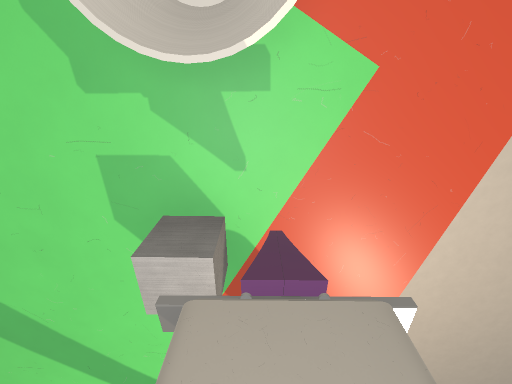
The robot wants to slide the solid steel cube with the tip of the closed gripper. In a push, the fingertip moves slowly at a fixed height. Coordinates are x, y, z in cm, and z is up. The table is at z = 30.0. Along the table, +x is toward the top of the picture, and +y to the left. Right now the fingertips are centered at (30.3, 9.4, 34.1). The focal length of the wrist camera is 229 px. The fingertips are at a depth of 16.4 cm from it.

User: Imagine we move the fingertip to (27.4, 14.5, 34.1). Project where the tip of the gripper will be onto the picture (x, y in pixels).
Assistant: (208, 267)

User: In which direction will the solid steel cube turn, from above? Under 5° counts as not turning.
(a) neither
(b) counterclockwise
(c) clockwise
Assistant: a
